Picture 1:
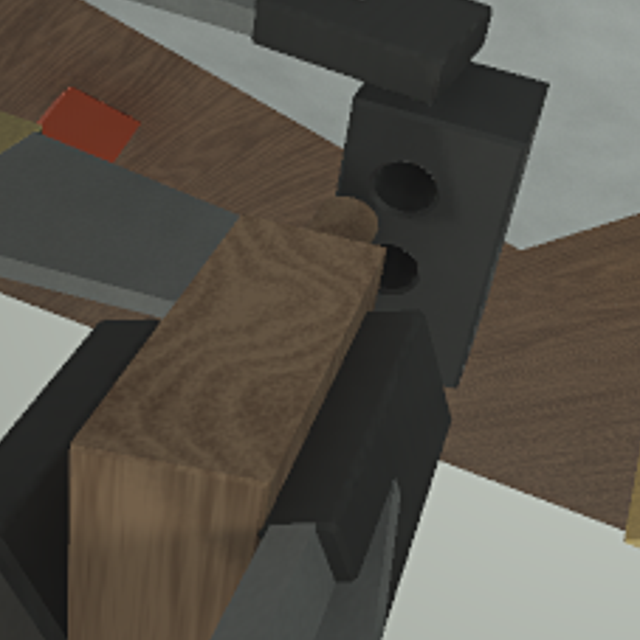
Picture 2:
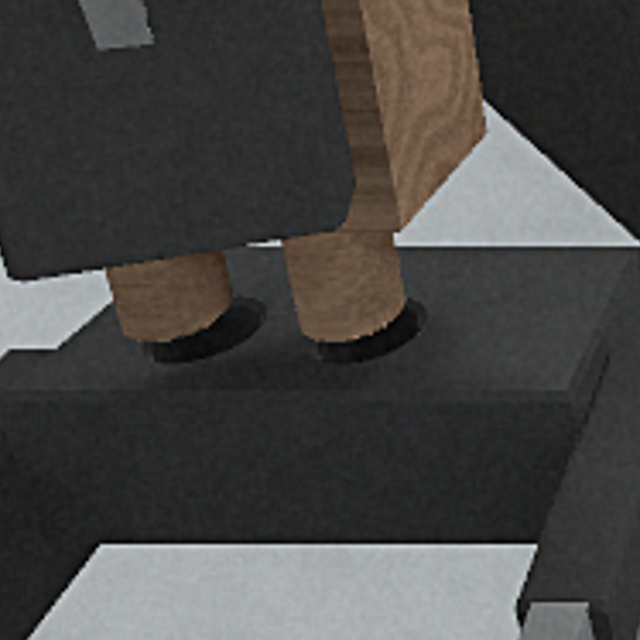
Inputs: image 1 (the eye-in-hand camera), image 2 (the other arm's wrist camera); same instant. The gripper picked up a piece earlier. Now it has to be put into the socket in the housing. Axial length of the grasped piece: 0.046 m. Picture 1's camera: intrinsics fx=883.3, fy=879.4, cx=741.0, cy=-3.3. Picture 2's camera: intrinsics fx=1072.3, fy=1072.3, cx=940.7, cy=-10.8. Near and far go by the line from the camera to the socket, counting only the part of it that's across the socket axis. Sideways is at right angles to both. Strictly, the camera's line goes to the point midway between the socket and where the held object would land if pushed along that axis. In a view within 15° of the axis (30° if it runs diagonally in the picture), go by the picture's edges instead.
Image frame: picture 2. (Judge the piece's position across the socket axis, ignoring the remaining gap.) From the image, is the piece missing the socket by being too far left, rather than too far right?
Yes
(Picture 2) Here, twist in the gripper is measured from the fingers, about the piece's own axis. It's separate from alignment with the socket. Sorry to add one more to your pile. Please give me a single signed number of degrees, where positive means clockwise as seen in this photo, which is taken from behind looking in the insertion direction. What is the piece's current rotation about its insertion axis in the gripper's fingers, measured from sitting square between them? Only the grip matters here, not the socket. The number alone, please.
21
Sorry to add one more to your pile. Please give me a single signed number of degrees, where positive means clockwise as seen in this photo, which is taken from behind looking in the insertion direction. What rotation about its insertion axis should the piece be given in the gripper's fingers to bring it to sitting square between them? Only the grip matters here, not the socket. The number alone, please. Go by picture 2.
-21
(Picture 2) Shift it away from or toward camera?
Away
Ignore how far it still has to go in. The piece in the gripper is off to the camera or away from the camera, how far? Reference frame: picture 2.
To the camera, 5.8 mm.
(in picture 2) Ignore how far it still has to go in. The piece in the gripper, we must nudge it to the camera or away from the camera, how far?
Away from the camera, 5.8 mm.
